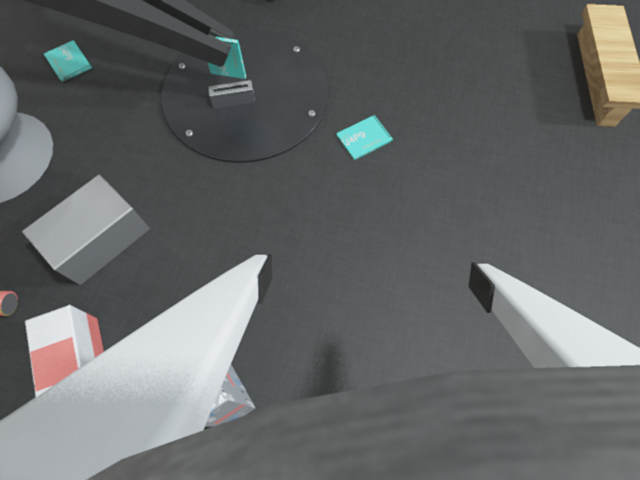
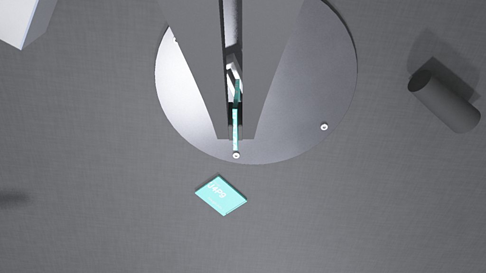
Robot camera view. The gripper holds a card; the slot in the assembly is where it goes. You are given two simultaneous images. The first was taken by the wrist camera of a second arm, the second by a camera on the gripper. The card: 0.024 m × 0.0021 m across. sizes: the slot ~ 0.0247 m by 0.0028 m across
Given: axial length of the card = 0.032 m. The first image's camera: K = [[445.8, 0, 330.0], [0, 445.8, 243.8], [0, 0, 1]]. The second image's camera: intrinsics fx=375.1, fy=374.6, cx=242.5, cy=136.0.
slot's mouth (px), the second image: [236, 87]

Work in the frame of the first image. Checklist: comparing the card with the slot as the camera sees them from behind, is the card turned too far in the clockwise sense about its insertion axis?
Yes

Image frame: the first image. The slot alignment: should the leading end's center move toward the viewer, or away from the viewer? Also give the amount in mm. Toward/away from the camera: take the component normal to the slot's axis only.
toward, 0.4 mm
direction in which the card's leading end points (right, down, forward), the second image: [0.04, -0.57, 0.82]
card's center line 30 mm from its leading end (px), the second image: [235, 128]
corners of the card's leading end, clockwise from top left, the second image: [235, 78], [239, 78], [240, 116], [236, 116]
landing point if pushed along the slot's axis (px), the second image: [238, 89]

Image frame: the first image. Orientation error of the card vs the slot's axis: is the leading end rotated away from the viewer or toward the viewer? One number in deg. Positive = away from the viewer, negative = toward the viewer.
+2
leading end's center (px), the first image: [228, 75]
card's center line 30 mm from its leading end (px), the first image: [219, 41]
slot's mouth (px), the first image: [230, 87]
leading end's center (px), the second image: [238, 98]
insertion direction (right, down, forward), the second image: [0.00, -0.56, 0.83]
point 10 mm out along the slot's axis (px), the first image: [227, 77]
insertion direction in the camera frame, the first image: [-0.01, 0.38, 0.92]
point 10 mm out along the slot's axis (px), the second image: [236, 95]
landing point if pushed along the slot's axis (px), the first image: [231, 86]
